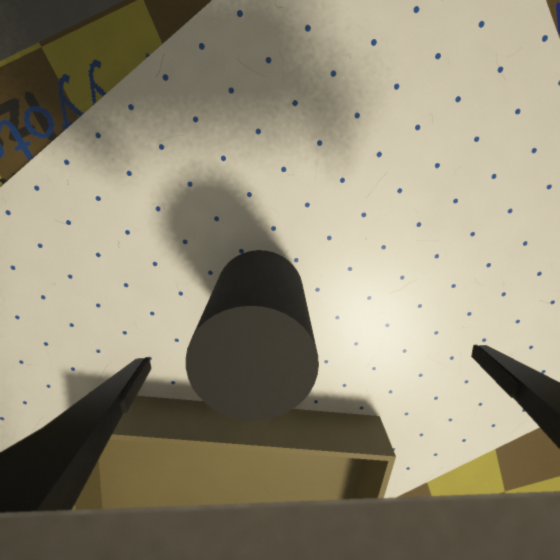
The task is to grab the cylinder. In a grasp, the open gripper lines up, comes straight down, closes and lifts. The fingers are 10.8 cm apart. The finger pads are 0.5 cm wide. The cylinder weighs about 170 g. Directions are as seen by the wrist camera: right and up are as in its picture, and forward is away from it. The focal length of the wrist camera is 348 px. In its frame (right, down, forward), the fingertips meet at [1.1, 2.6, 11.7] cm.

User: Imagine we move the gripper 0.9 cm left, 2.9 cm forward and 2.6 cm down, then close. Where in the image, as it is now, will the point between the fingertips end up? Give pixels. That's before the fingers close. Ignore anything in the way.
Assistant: [284, 402]

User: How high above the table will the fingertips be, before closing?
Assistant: 8.4 cm

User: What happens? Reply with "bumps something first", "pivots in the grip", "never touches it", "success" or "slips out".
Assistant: never touches it

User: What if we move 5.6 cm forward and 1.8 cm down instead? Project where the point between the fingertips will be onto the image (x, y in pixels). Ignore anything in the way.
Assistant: [301, 367]

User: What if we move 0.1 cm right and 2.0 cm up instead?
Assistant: [315, 297]

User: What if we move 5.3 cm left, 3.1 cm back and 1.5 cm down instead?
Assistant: [110, 444]

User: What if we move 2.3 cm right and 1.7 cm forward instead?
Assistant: [367, 346]

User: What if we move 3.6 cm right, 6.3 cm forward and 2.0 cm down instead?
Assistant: [370, 368]

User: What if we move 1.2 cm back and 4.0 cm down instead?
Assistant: [314, 497]

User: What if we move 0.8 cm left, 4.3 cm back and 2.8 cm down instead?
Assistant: [294, 533]
